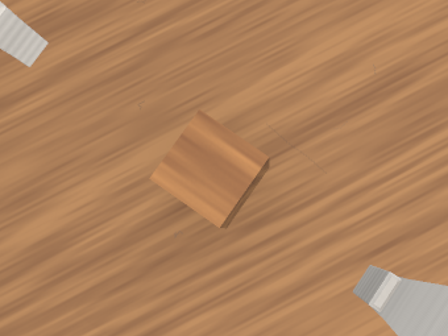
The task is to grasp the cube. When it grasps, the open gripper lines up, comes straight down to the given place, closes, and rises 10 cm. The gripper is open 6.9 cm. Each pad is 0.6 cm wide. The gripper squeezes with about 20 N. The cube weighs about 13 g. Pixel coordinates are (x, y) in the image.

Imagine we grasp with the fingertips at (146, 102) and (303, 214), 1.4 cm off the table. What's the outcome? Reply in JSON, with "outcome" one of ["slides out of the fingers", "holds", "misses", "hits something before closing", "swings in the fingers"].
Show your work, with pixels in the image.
Way in: clear.
The fingers overlap it by 1.4 cm from their tips.
Width at the pads: 2.7 cm
Once gripped, the pads press on it head-on.
Weight: about 13 g
Center of mass: (214, 172), 0.6 cm horizontally from the middle of where it's gripped
The pads can hold that.
Answer: {"outcome": "holds"}
